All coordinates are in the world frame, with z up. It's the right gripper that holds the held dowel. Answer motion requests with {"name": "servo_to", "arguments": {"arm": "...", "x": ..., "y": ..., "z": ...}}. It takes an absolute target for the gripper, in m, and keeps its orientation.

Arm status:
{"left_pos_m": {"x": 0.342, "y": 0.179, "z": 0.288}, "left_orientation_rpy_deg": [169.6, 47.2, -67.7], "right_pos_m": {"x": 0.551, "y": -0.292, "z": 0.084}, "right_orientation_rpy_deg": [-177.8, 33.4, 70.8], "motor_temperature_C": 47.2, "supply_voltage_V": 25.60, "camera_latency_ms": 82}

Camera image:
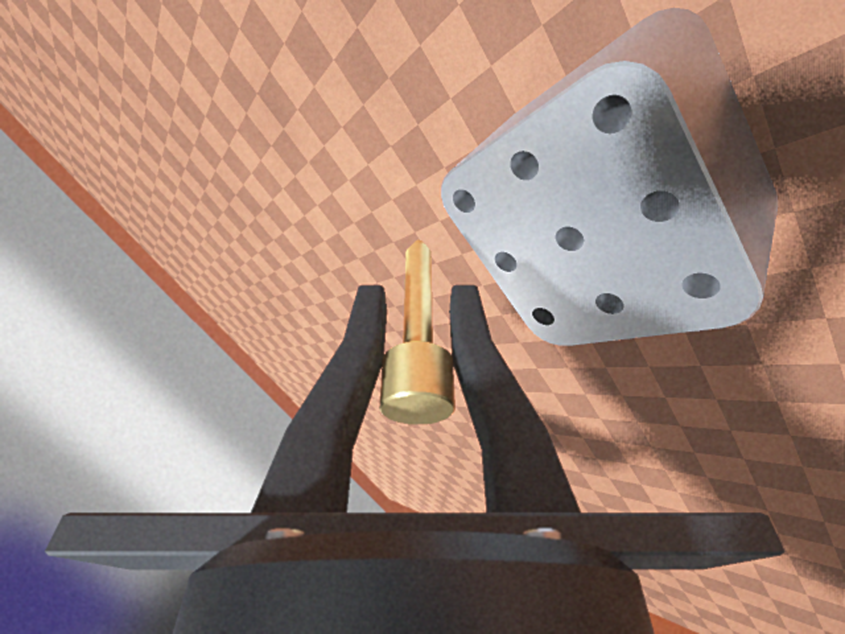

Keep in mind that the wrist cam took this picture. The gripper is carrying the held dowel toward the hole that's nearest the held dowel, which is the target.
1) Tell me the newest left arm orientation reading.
[169.6, 47.2, -67.7]
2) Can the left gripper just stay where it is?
{"name": "servo_to", "arguments": {"arm": "left", "x": 0.342, "y": 0.179, "z": 0.288}}
